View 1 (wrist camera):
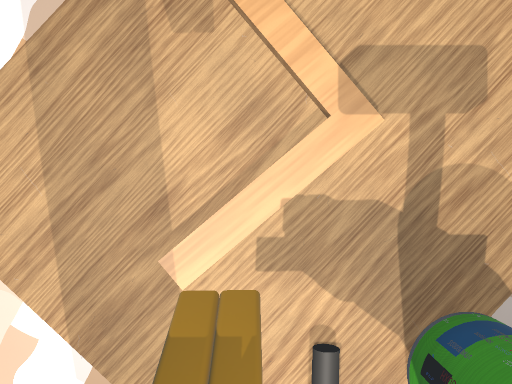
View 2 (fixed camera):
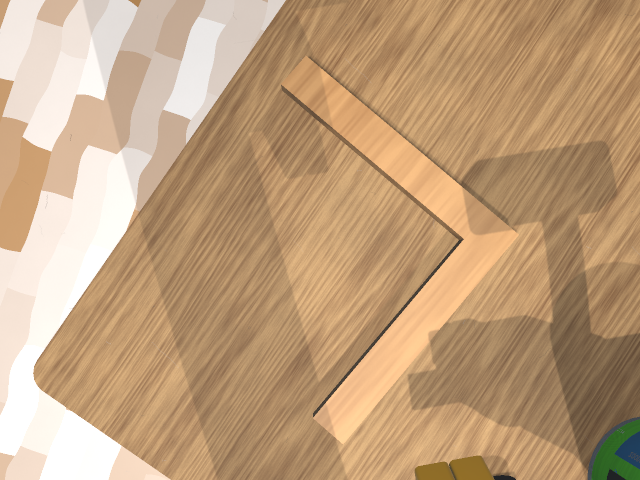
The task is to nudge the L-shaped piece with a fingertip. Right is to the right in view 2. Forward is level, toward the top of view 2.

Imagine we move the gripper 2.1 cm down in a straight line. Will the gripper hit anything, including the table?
No.
